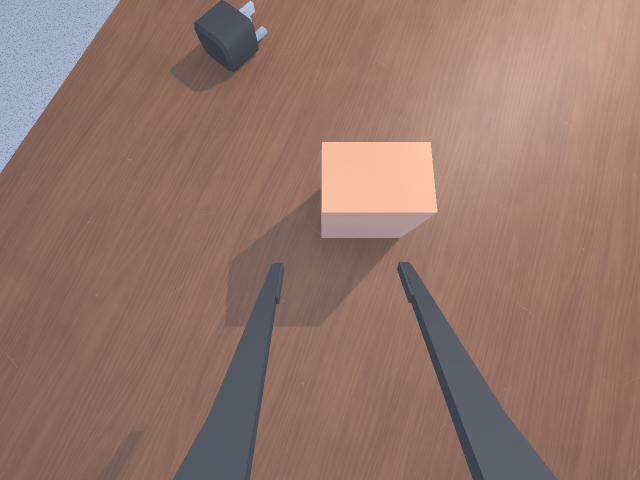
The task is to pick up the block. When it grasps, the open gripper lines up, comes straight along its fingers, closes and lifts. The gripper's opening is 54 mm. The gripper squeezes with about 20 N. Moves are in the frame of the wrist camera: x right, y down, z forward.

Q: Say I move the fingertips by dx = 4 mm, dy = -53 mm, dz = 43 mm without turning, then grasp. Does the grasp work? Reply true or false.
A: false

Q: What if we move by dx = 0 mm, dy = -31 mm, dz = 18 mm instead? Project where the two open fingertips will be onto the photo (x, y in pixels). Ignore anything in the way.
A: (288, 205) and (387, 204)

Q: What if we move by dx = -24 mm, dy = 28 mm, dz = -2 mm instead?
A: (231, 327) and (347, 326)

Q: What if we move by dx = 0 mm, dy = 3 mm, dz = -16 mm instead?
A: (278, 277) and (409, 276)

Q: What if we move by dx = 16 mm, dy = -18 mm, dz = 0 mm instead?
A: (318, 228) and (432, 227)

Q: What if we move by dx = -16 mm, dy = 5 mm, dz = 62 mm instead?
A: (273, 264) and (348, 263)

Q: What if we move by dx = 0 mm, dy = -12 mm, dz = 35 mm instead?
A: (291, 240) and (380, 239)

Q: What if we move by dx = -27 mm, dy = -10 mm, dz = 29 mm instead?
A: (243, 244) and (336, 243)

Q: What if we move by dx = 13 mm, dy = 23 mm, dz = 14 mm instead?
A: (311, 306) and (413, 305)
